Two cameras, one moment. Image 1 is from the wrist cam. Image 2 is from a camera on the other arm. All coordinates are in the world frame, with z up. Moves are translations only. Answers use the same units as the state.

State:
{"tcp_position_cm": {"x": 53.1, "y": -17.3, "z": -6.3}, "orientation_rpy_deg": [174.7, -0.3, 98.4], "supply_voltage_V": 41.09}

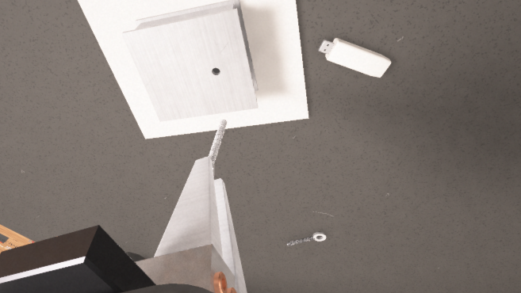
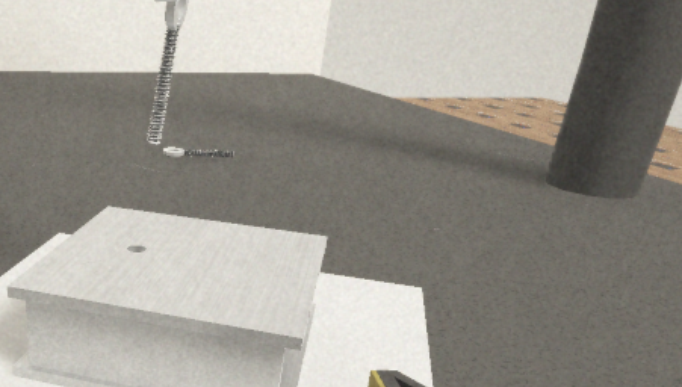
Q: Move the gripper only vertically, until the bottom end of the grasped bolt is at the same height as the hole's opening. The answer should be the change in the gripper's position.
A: {"x": 0.0, "y": 0.0, "z": -2.4}
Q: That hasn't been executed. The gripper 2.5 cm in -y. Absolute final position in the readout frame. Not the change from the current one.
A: {"x": 53.1, "y": -19.8, "z": -6.3}
